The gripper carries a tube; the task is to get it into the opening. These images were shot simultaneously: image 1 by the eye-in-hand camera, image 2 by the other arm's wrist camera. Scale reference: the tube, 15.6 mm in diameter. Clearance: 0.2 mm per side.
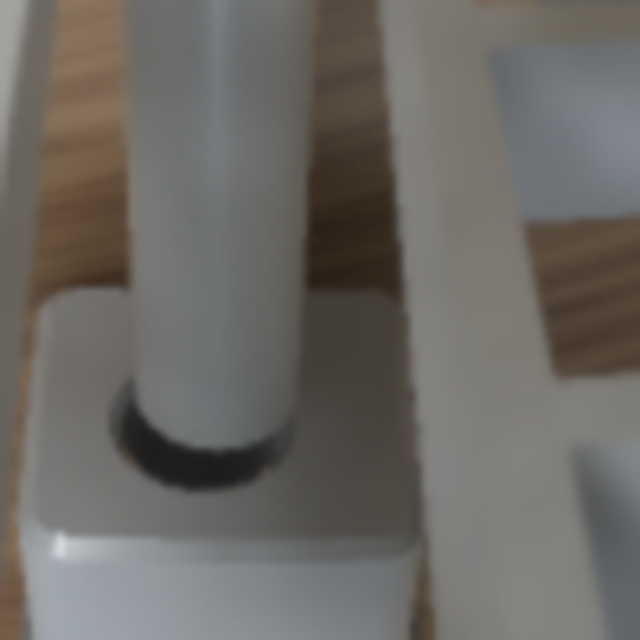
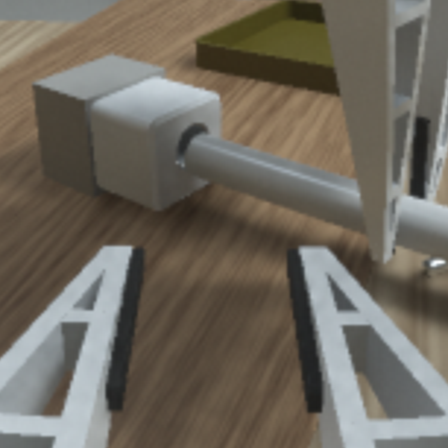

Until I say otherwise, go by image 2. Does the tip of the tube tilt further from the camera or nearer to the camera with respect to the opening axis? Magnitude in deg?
0°
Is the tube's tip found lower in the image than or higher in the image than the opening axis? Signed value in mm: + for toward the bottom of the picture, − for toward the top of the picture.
2
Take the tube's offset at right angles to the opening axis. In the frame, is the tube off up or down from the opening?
down
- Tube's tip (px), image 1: (216, 388)
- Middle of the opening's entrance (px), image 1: (202, 420)
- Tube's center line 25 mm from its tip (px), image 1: (217, 224)
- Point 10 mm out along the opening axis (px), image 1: (202, 361)
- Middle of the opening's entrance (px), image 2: (193, 147)
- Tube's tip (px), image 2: (199, 154)
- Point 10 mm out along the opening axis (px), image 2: (215, 154)
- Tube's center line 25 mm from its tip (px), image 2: (254, 173)
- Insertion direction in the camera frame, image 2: [-0.78, -0.19, 0.60]
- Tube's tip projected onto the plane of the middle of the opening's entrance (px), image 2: (191, 152)
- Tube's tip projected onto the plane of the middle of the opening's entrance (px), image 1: (216, 408)
